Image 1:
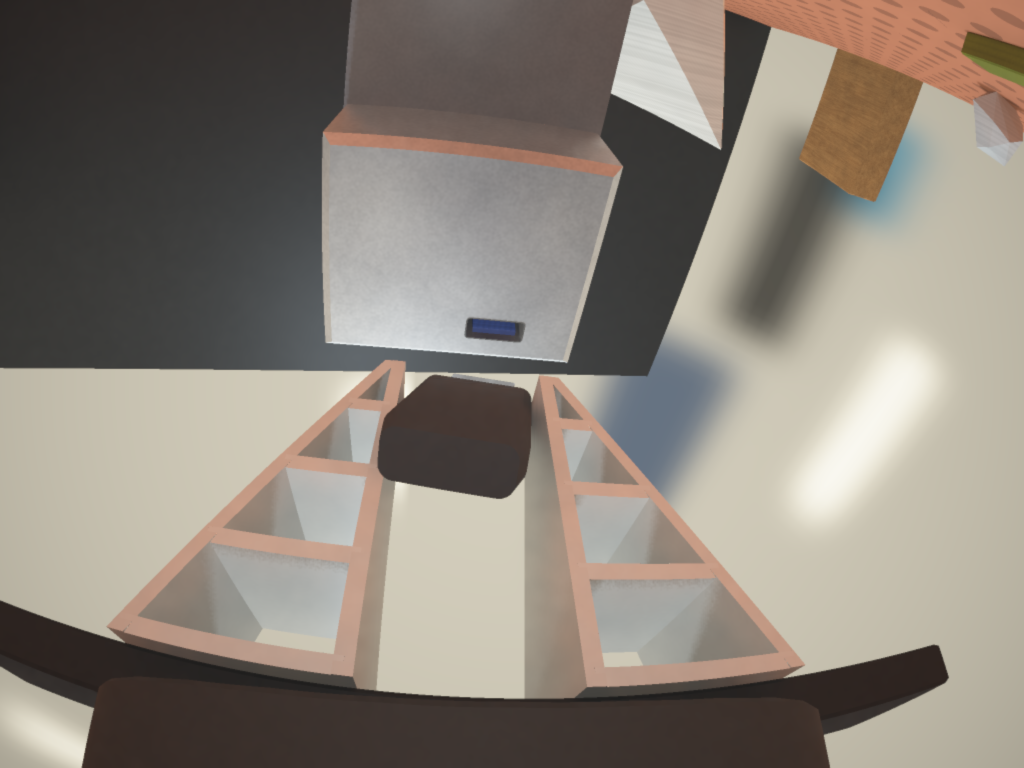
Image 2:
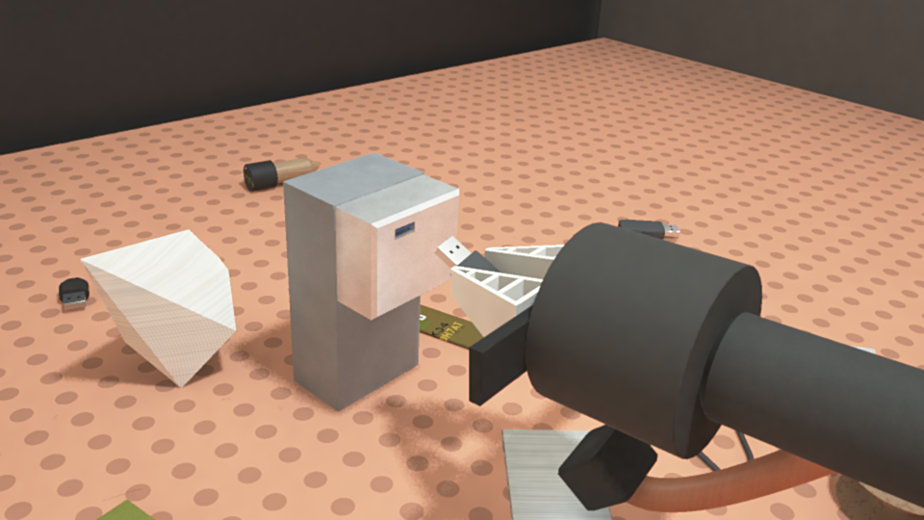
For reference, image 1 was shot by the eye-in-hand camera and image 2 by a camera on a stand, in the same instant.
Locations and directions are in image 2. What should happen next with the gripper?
Swing the gripped USB drive's rear end 18° toward the top of the picture and 27° toward the viewer, pivoting on its tip. Move the gripped USB drive 0.0016 m toward the bottom of the picture and 0.0031 m toward the viewer. Then push it straight in.

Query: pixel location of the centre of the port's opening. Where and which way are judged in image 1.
(494, 330)

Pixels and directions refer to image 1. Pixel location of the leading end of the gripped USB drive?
(482, 389)

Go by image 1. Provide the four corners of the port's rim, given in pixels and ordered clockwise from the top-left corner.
(467, 318), (524, 323), (520, 341), (465, 336)

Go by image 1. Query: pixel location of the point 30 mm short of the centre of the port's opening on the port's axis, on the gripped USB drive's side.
(503, 427)

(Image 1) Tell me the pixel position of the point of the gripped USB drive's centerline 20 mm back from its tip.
(470, 413)

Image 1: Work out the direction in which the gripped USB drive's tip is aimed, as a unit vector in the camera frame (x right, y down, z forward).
[0.04, -0.18, 0.98]

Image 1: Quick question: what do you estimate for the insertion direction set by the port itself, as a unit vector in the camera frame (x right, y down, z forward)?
[-0.07, -0.66, 0.75]

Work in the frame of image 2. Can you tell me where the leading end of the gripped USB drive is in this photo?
(443, 244)

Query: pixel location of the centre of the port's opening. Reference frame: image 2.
(404, 230)

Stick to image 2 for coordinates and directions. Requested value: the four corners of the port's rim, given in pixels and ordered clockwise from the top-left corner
(395, 229), (414, 221), (414, 231), (394, 239)

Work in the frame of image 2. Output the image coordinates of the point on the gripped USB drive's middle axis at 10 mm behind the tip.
(459, 259)

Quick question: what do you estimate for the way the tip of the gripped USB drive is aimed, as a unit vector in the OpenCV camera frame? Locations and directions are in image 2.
[-0.73, -0.67, 0.14]

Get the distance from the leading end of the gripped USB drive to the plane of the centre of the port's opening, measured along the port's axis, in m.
0.0204

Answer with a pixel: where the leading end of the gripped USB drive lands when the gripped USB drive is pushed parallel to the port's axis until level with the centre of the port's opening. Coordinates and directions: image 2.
(410, 228)

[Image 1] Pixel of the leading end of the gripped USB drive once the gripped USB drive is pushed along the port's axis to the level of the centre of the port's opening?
(479, 327)

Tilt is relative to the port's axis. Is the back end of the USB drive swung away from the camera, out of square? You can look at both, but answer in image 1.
No
